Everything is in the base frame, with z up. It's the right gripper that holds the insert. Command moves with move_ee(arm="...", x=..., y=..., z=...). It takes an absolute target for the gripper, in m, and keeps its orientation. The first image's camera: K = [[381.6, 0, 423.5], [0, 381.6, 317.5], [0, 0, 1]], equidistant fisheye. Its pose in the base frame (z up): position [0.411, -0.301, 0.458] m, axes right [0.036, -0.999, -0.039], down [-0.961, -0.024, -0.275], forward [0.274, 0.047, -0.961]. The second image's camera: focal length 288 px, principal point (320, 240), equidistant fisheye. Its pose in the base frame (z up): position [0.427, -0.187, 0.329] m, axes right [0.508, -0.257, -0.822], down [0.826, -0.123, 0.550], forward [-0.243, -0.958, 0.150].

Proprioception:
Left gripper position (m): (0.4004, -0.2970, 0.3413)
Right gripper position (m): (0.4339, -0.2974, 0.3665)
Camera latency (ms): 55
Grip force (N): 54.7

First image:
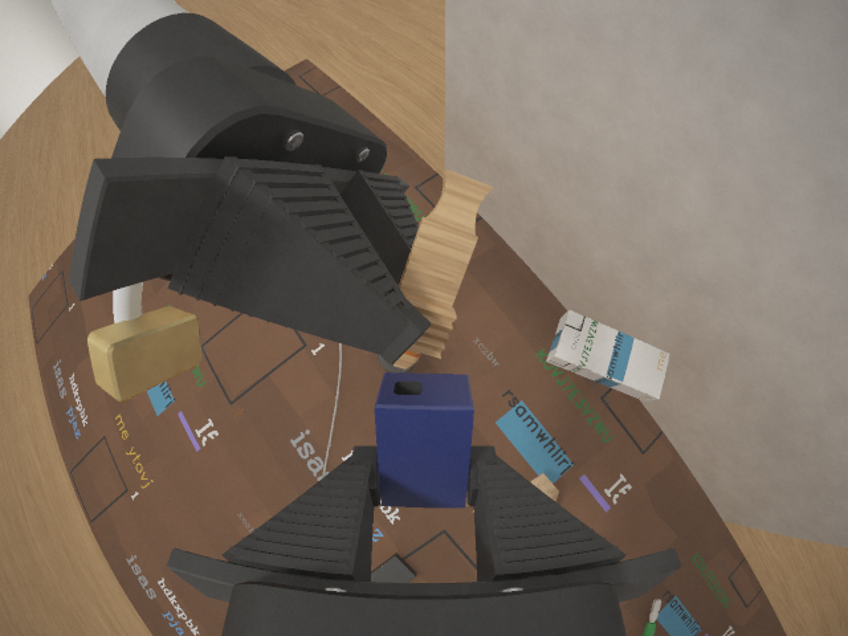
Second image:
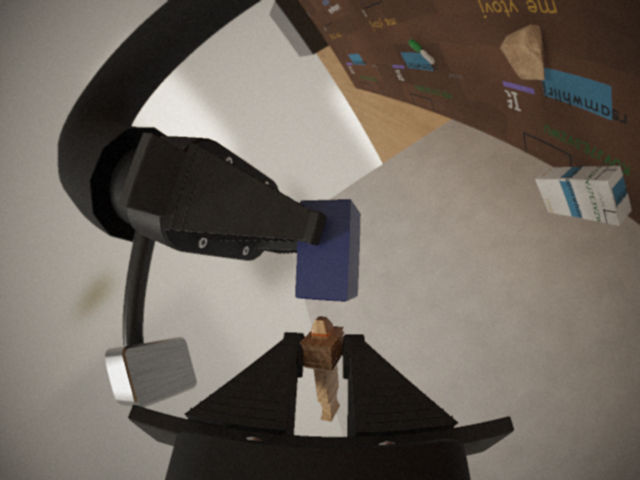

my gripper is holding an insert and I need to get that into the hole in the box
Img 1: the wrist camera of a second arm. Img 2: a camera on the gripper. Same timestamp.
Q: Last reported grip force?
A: 54.7 N
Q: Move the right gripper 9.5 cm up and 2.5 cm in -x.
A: move_ee(arm="right", x=0.4089, y=-0.2974, z=0.4615)
